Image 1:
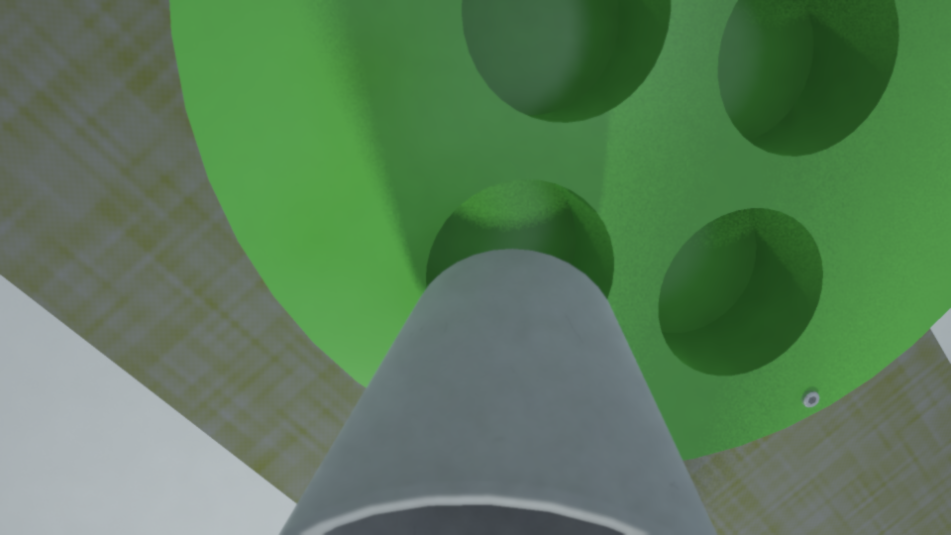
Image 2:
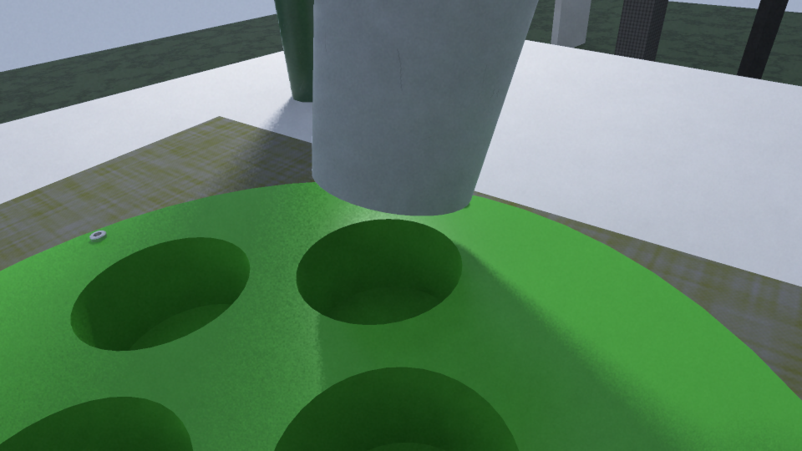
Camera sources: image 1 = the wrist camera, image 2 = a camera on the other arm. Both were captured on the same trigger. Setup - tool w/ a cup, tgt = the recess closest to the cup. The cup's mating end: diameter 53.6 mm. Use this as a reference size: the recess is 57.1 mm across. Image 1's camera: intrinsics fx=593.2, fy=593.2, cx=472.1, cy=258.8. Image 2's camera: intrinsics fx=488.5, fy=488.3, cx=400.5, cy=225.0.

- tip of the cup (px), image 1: (512, 346)
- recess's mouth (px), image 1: (522, 275)
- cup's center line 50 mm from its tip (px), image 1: (504, 489)
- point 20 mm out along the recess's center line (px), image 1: (541, 299)
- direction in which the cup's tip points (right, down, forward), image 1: [0.09, -0.37, 0.92]
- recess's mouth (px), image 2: (379, 264)
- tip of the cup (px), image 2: (392, 180)
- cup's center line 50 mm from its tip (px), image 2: (420, 20)
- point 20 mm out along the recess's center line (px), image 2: (373, 216)
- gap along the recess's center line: 26 mm
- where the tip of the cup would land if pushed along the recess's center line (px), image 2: (397, 243)
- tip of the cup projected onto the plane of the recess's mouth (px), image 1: (492, 309)

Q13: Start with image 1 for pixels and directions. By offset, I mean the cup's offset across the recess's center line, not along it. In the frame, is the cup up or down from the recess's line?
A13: It's down from the line in the frame.

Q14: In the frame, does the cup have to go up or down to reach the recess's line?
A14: It has to go up in the frame.

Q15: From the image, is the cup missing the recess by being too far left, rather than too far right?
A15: Yes

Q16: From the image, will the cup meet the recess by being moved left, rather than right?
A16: No

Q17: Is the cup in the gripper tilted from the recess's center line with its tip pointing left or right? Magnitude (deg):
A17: right, 15 deg

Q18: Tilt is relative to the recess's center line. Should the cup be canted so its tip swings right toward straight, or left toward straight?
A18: Left

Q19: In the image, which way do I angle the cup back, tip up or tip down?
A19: Tip down

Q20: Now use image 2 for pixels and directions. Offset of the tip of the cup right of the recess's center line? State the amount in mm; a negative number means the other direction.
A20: +7

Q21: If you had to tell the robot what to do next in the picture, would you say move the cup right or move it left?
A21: I'd say move it left.
